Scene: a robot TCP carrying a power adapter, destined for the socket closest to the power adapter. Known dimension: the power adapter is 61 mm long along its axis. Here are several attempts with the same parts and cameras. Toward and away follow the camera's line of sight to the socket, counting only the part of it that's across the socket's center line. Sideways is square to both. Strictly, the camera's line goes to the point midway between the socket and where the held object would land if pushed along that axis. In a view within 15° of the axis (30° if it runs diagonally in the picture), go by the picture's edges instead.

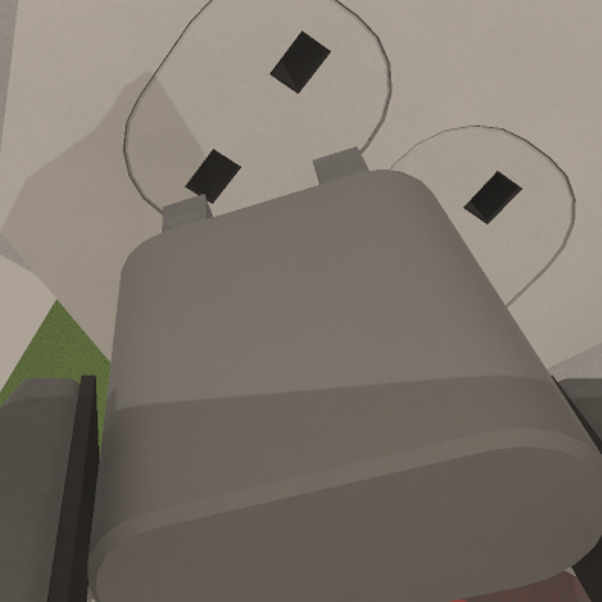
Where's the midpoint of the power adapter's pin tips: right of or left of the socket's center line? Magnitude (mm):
left, 2 mm
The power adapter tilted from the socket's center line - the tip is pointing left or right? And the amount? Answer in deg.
right, 2°
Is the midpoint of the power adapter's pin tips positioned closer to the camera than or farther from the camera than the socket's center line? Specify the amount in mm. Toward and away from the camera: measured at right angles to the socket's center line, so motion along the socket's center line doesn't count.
farther, 5 mm
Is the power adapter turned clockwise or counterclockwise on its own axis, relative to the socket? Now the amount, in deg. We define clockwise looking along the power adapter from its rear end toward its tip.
clockwise, 36°
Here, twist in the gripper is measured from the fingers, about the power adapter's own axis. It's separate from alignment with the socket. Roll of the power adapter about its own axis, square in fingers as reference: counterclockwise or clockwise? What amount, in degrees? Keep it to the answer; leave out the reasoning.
counterclockwise, 20°
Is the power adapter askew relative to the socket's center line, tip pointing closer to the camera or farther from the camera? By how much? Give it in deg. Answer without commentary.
closer, 2°

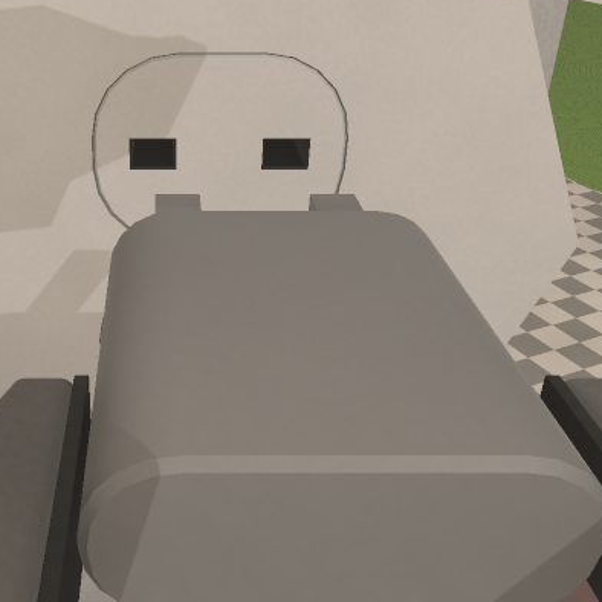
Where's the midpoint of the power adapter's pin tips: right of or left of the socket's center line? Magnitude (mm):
right, 3 mm
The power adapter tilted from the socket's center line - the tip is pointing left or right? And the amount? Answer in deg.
0°
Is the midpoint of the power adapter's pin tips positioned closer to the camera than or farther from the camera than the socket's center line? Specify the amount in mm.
farther, 2 mm
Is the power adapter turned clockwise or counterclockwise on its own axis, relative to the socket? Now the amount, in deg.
0°
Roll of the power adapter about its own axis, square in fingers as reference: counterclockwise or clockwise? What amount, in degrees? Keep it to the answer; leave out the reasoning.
0°
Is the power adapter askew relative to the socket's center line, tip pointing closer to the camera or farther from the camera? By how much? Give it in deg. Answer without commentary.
0°

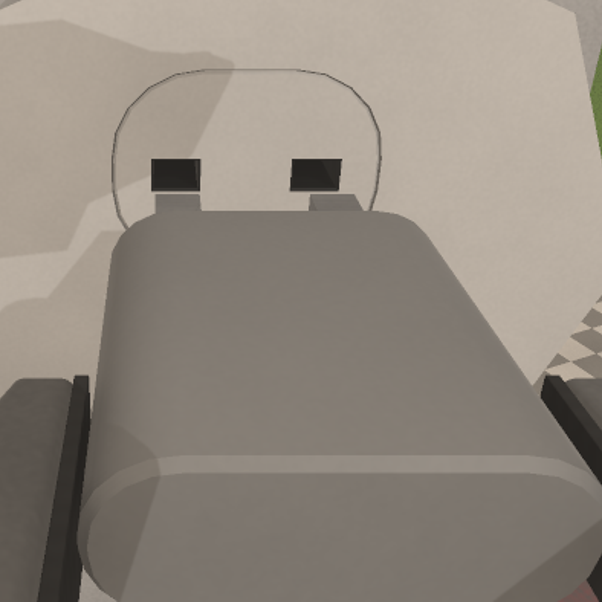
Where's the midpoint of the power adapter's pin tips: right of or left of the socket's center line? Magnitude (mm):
0 mm
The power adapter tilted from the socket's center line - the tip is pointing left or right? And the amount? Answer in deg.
0°
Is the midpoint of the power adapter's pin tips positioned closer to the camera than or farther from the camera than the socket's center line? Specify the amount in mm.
0 mm
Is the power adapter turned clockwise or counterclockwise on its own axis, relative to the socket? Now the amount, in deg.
0°
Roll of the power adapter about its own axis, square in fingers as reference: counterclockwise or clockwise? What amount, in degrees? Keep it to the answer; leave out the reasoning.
0°
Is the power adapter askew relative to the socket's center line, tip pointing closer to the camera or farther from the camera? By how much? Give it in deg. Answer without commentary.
0°

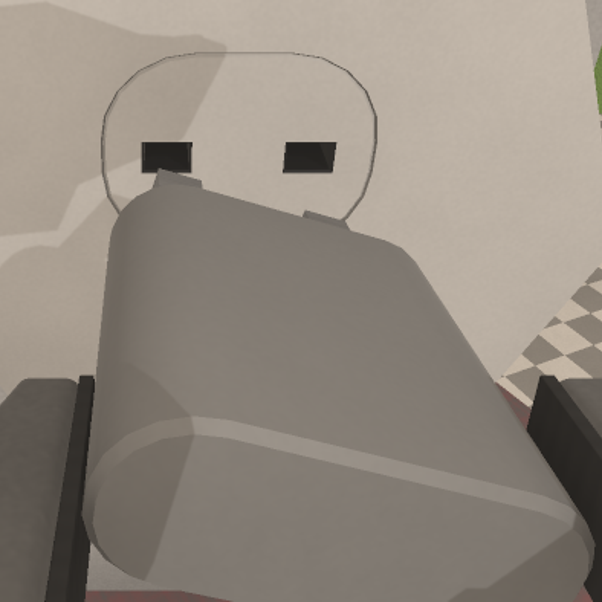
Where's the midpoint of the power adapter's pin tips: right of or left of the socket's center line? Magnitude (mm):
0 mm
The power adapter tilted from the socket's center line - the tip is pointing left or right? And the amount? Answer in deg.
left, 2°
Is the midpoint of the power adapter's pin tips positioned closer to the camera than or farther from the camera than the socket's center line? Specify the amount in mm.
farther, 2 mm
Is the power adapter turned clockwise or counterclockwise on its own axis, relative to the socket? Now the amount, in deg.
clockwise, 17°
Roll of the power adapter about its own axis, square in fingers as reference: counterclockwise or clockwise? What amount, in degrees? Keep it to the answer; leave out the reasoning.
clockwise, 17°
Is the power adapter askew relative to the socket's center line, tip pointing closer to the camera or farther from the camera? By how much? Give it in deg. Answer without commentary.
farther, 7°

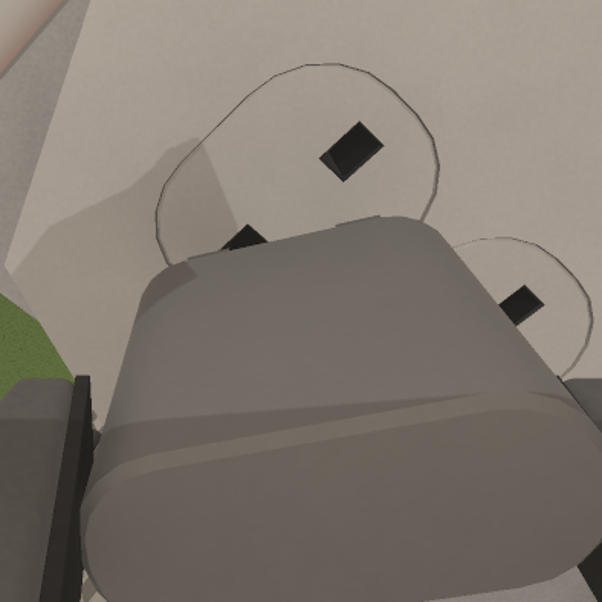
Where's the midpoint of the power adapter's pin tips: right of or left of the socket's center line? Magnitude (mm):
left, 4 mm
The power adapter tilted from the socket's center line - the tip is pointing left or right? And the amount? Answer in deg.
right, 2°
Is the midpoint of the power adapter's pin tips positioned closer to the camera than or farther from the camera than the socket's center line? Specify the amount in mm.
farther, 4 mm
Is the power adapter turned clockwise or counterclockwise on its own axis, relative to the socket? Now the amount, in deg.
clockwise, 32°
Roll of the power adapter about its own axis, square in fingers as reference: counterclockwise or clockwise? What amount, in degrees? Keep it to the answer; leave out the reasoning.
counterclockwise, 15°
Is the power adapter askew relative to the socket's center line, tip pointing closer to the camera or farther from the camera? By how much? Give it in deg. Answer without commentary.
farther, 9°

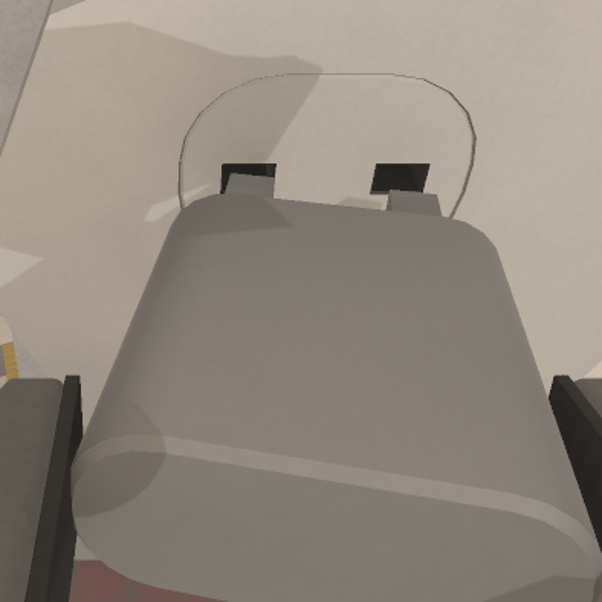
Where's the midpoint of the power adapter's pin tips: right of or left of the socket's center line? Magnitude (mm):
0 mm
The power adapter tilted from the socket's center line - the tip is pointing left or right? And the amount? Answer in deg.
right, 8°
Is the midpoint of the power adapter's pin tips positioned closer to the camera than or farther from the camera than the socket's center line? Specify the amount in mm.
0 mm
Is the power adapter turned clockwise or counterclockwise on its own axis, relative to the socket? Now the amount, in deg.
0°
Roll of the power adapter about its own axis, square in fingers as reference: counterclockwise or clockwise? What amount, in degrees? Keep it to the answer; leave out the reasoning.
clockwise, 1°
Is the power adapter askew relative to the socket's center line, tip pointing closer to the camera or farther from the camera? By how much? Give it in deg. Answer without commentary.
farther, 14°

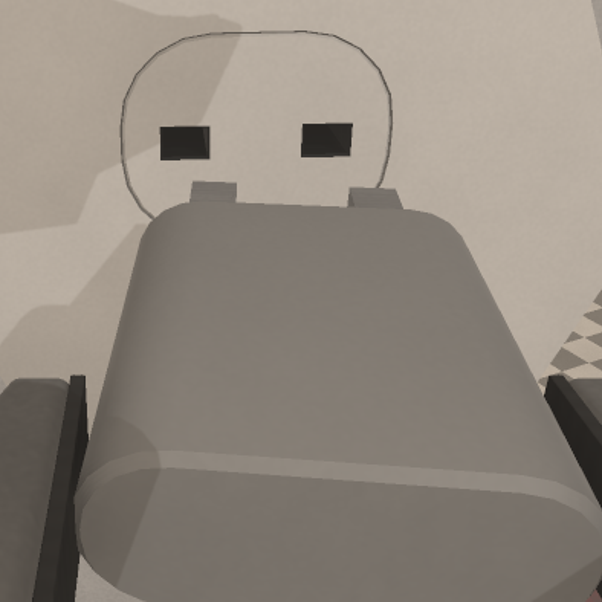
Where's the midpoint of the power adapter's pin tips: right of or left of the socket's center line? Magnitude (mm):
right, 2 mm
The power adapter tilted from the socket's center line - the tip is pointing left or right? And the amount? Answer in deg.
right, 7°
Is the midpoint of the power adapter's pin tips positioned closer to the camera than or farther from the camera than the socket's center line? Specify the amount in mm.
farther, 5 mm
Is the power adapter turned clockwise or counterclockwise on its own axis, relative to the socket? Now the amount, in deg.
clockwise, 1°
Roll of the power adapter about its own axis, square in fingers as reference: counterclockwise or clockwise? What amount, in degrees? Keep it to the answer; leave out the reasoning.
0°
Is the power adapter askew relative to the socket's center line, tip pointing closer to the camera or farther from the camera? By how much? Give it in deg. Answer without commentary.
closer, 2°

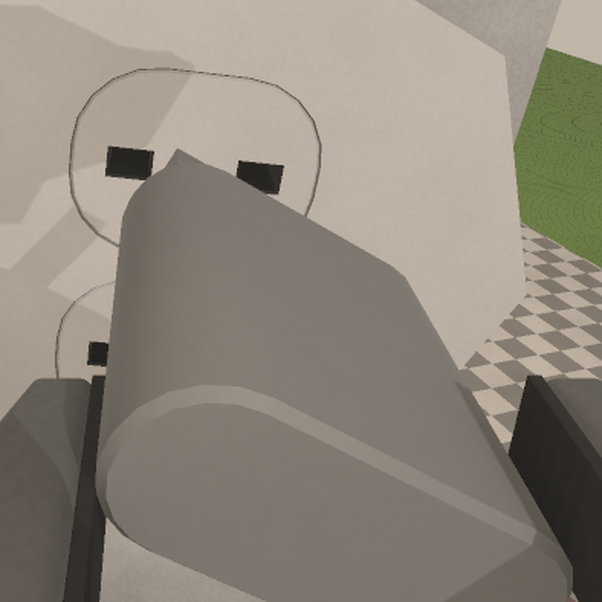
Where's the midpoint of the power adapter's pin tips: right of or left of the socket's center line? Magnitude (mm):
right, 8 mm
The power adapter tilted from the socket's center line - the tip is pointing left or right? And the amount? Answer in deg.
0°
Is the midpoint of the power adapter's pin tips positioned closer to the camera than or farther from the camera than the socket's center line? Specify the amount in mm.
closer, 1 mm
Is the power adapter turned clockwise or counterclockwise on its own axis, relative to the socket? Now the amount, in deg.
clockwise, 24°
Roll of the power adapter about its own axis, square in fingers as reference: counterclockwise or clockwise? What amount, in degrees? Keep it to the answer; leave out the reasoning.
clockwise, 31°
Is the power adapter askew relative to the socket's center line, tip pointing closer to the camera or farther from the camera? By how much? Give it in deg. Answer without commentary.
0°
